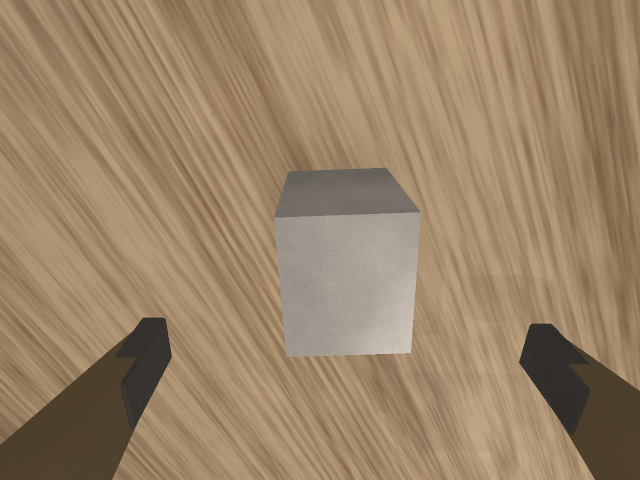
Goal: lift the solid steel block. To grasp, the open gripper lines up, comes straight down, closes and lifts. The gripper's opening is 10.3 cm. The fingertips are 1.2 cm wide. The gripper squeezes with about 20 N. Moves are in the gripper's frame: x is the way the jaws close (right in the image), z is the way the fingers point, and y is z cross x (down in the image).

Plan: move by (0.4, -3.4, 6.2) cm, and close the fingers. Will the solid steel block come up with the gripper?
No

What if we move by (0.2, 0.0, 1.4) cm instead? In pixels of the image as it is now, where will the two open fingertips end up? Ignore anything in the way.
(190, 310) and (506, 315)

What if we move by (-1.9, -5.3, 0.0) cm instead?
(56, 150) and (495, 160)

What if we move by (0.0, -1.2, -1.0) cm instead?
(148, 323) and (554, 330)

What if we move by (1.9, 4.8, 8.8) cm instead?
(272, 308) and (456, 311)
